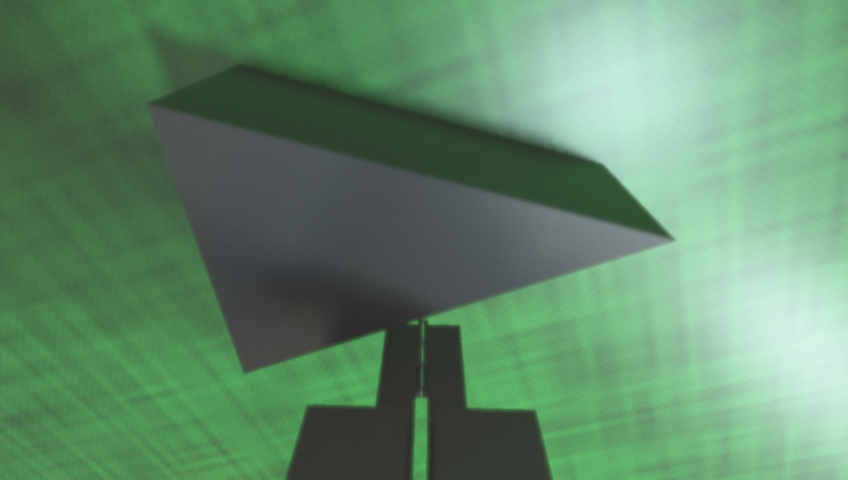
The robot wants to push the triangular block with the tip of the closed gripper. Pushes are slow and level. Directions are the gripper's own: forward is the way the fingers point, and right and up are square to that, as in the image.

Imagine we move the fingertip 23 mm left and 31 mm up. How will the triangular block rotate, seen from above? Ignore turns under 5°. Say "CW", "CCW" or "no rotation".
CW

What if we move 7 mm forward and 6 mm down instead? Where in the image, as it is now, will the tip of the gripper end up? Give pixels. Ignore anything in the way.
(421, 336)
